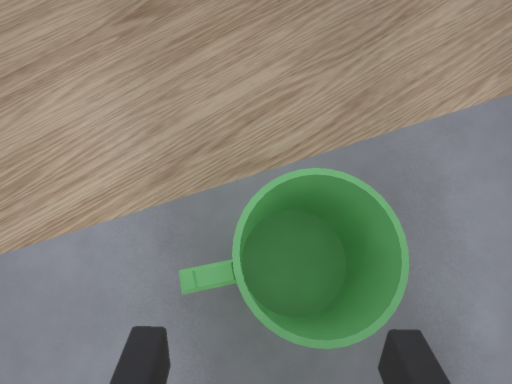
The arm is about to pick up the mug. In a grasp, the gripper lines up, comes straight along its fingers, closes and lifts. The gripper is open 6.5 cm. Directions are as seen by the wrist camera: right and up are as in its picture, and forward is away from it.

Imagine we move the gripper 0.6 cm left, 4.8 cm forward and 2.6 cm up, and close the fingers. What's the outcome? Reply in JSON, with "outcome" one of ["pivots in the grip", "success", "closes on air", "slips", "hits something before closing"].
{"outcome": "closes on air"}
